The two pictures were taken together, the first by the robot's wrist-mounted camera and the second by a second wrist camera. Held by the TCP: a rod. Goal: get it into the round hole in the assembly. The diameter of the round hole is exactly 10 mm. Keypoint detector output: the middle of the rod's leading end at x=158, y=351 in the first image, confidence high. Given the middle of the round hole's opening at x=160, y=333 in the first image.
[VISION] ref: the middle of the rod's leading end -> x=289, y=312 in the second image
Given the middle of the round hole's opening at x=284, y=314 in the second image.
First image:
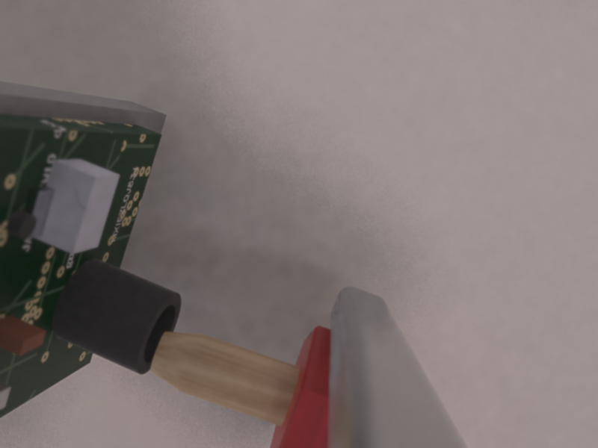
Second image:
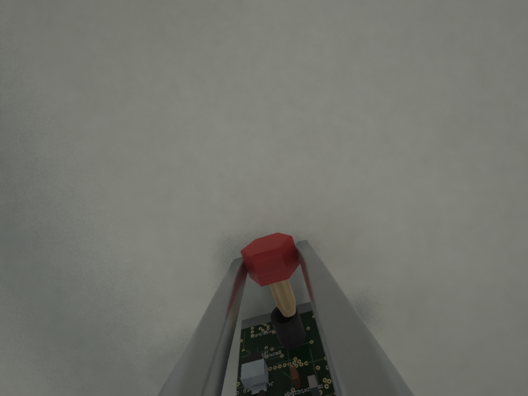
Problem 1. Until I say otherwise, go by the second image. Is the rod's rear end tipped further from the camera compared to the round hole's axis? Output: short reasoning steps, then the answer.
Leading end at x=289, y=312
30 mm back along its center line: x=270, y=256
If it were straight, that would be at x=271, y=261
The difference has a component of 6.2 px further from the camera
At about 1.2 px/mm, that's 6.2 / 1.2 = 5.2 mm
Its rear end leans asin(5.2 / 30) = 10° that way, so its leading end points nearer to the camera
Answer: Yes
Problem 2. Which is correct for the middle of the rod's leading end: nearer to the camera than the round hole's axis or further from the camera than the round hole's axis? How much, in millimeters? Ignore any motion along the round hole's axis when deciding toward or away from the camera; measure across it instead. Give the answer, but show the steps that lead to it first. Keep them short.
The second image: leading end at x=289, y=312, round hole at x=284, y=314
The first image: leading end at x=158, y=351, round hole at x=160, y=333
Let g be the gap along the axis, d the offset away from the second image's camera, and s the offset to the right in the second image
s ≈ 2.8 mm
In the second image it looks 0.0 mm out along the axis: 0.71 g + 0.7 d - 0.01 s = 0.0
In the first image it looks 0.9 mm out along the axis: 0.96 g + 0.23 d + 0.15 s = 0.9
Solving: g = 0.6 mm, d = -0.6 mm
Answer: 0.6 mm nearer
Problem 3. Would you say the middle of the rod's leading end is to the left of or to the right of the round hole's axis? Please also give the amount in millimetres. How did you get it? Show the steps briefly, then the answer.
Leading end at x=289, y=312, round hole at x=284, y=314
Gap along the axis ≈ 0.7 mm
Pushed straight in, it lands at x=289, y=313
Its miss has a component of 5.7 px to the right
Scale that way ≈ 2.05 px/mm
Offset = 5.7 / 2.05 = 2.8 mm
Answer: 2.8 mm right
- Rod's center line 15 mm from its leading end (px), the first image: x=247, y=381
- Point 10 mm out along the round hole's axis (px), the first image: x=216, y=357
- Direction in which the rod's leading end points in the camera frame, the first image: [-0.95, -0.33, -0.02]
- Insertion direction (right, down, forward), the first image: [-0.92, -0.36, 0.15]
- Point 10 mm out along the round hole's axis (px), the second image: x=278, y=298
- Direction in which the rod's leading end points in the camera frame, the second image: [0.32, 0.94, 0.13]
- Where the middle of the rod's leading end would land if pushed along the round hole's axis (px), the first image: x=154, y=349
